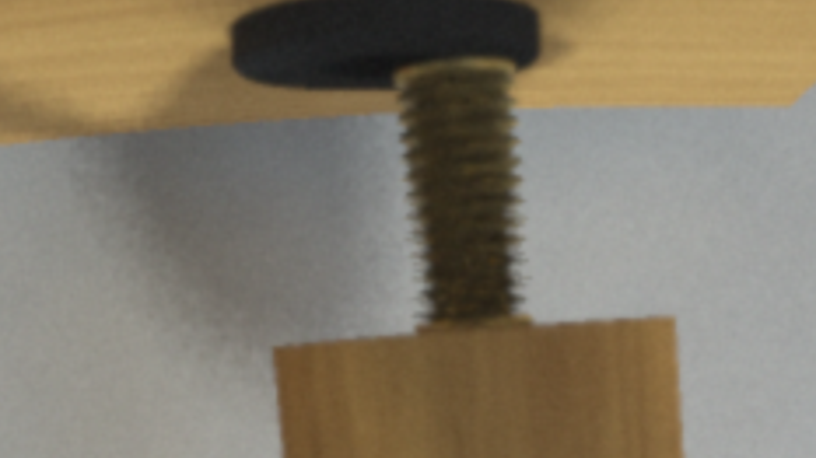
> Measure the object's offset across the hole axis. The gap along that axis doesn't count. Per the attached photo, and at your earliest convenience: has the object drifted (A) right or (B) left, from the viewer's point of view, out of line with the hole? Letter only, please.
A

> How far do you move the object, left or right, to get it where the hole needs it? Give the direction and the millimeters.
4 mm left

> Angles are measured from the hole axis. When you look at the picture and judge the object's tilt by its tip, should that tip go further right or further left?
The tip should go further right.

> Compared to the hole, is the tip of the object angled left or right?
Left.
